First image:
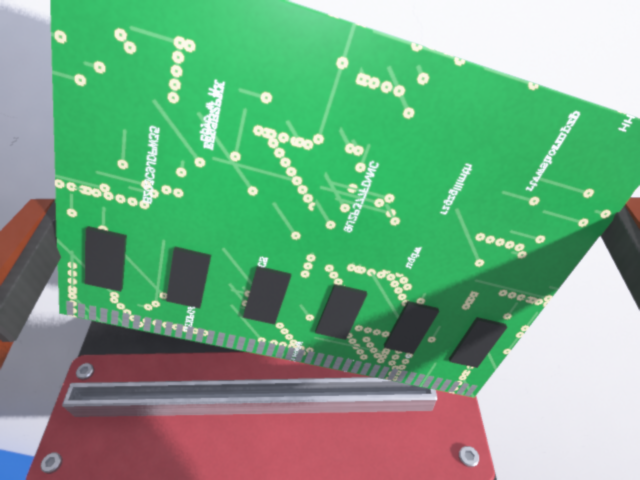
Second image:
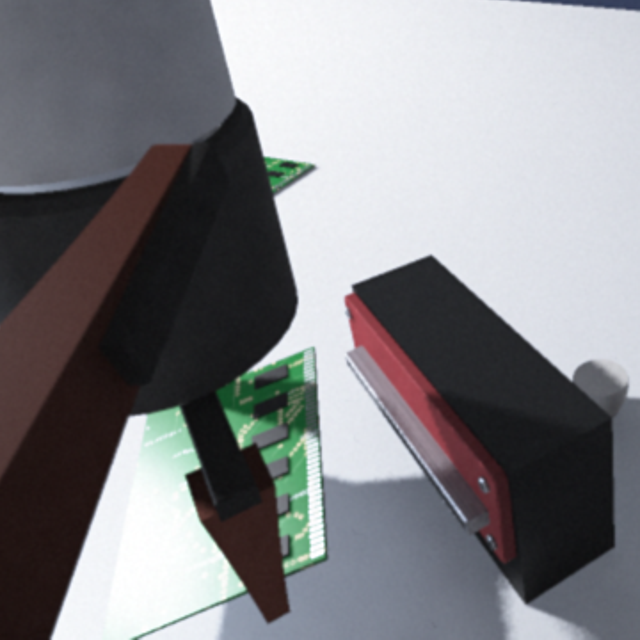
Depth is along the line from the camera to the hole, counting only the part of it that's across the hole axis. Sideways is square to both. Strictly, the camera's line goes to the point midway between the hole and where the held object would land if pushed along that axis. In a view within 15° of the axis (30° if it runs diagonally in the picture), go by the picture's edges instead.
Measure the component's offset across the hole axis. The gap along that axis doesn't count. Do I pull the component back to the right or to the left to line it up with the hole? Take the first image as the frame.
left
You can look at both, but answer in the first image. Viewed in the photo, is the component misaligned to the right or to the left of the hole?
Right
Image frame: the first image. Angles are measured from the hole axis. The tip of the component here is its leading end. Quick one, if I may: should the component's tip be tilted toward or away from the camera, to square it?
Away
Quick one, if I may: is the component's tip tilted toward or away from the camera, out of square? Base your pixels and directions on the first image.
Toward
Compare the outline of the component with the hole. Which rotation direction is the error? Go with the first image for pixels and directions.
Clockwise
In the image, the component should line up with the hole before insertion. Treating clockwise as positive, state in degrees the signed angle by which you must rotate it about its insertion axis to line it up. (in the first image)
-2°
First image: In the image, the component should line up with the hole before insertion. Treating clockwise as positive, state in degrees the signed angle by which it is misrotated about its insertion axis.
+2°
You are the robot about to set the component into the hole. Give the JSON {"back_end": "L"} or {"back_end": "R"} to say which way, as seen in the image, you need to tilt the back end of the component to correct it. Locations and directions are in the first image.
{"back_end": "L"}
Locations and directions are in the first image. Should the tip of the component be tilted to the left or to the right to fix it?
The tip should be tilted to the right.
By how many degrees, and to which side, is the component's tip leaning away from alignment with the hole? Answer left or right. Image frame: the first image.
22 degrees, left
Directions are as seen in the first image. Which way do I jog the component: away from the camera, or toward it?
away
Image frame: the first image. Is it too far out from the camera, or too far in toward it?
Too far in toward the camera, 6 mm.
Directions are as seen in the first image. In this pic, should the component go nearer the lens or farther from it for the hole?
Farther
